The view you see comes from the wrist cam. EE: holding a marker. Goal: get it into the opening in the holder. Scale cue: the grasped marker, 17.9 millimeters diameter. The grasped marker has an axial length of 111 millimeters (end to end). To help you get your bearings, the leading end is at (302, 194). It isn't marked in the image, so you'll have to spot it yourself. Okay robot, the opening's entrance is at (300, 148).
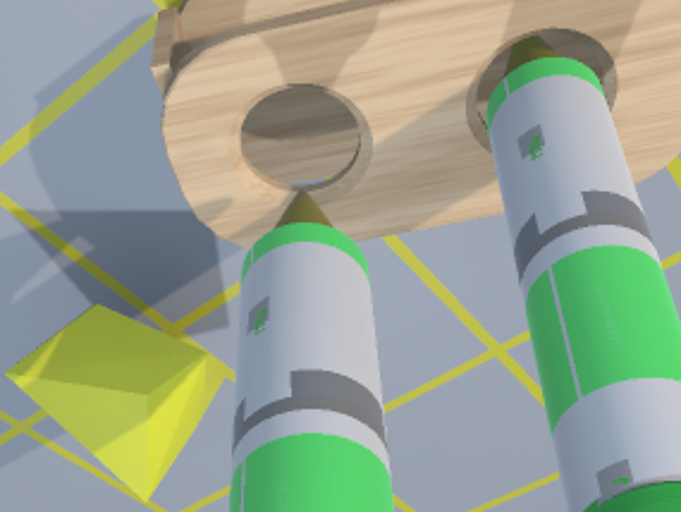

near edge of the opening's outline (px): (299, 94)
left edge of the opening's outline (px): (239, 149)
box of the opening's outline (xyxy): [239, 94, 361, 198]
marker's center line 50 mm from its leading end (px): (308, 404)
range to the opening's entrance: 17.3 cm
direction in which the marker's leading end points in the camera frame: [-0.03, -0.70, 0.71]
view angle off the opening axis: 35°
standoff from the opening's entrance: 0.0104 m
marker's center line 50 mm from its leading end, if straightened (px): (308, 444)
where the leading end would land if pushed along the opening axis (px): (301, 154)
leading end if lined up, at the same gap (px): (301, 189)

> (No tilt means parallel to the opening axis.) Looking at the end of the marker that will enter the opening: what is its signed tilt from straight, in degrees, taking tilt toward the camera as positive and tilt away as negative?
-8°

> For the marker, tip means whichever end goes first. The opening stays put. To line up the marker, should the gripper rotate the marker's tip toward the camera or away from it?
Rotate the tip 8° toward the camera.

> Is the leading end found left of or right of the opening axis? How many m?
right, 0.0002 m

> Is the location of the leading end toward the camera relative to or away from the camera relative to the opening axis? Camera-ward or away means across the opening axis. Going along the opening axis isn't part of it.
away

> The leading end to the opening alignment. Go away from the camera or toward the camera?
toward
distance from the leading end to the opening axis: 0.0010 m
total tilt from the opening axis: 8°
